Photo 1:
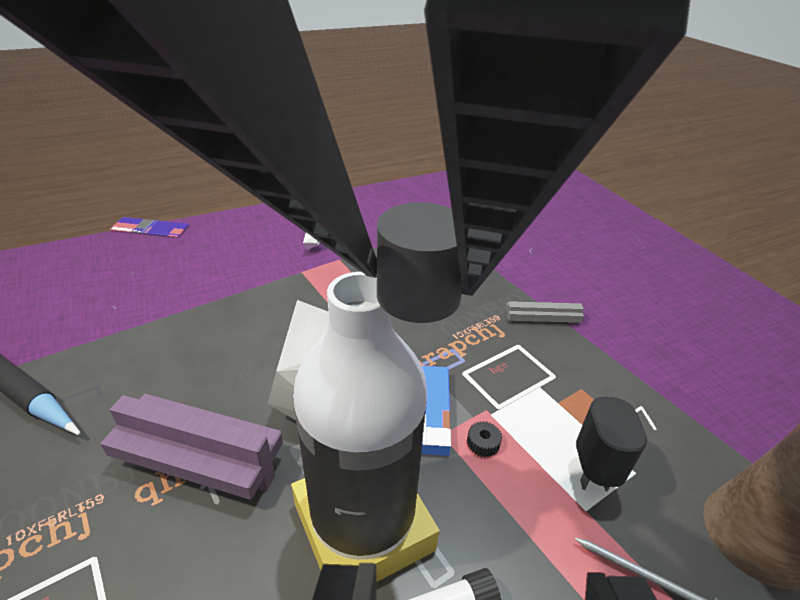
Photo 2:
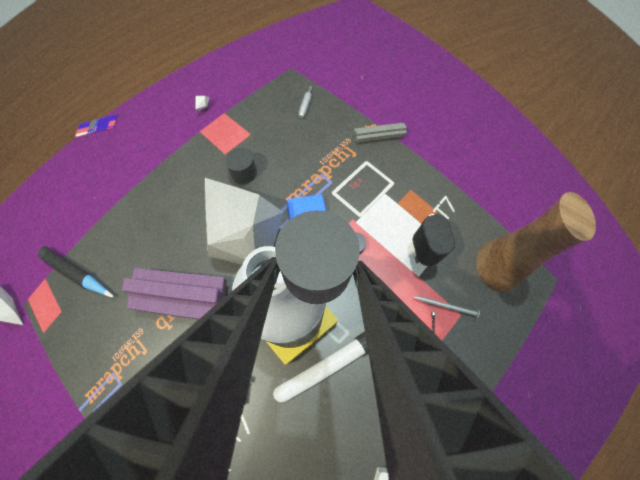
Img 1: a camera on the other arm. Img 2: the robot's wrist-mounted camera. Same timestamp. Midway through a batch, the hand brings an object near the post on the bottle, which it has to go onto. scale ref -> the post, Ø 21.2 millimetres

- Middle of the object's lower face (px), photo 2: (316, 270)
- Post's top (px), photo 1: (359, 290)
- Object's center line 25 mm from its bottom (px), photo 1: (423, 229)
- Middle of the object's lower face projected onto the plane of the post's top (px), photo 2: (316, 271)
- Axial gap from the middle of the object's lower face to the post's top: 1.9 mm
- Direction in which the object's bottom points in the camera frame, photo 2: [-0.02, 0.35, 0.94]
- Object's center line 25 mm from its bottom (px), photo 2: (317, 249)
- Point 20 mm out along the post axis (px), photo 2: (259, 255)
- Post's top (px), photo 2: (267, 270)
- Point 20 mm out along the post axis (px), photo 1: (358, 238)
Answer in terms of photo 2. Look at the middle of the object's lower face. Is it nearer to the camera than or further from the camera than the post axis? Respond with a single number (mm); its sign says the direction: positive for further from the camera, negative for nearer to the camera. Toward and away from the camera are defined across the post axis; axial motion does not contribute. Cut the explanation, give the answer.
-5.0
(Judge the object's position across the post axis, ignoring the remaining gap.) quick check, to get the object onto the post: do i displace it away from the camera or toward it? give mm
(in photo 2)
away from the camera, 5.0 mm
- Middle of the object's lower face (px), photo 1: (418, 295)
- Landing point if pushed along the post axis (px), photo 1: (418, 300)
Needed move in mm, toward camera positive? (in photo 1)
-4.6 mm
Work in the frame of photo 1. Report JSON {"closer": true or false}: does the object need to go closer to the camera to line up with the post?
{"closer": false}
